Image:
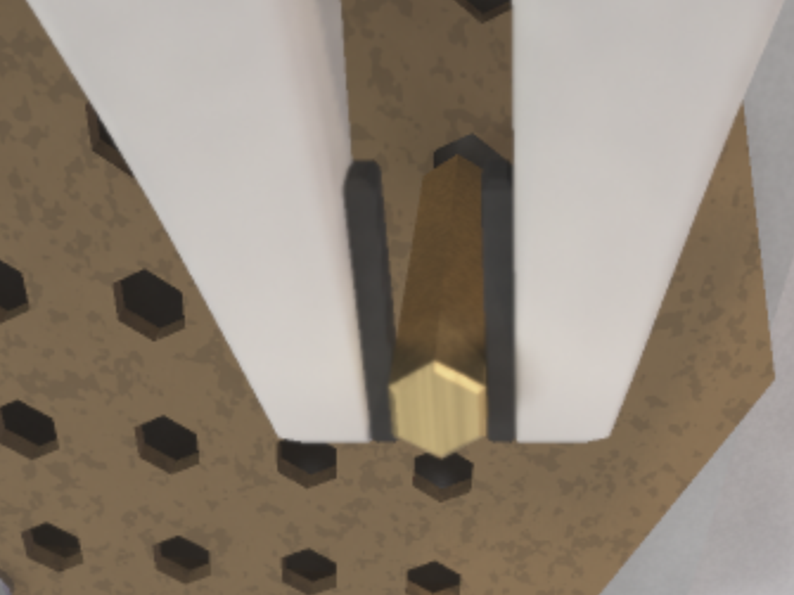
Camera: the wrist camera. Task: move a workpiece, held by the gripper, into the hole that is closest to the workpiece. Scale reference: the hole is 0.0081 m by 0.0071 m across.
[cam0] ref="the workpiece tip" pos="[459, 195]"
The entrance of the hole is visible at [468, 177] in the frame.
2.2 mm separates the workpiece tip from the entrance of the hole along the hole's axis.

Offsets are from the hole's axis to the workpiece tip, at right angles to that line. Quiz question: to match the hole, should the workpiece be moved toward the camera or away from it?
Toward it
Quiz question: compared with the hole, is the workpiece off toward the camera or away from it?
Away from it
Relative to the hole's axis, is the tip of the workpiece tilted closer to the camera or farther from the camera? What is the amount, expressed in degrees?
1.1° farther
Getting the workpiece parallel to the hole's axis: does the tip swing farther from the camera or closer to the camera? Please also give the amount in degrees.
1.1° closer
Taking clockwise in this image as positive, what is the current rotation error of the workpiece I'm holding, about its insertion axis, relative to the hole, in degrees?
-7.2°
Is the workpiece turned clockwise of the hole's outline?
No.
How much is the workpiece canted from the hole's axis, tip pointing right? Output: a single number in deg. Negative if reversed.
0.0
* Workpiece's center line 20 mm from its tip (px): [450, 288]
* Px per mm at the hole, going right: 10.4
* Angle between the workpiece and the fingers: 88.9°
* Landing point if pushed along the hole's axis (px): [460, 185]
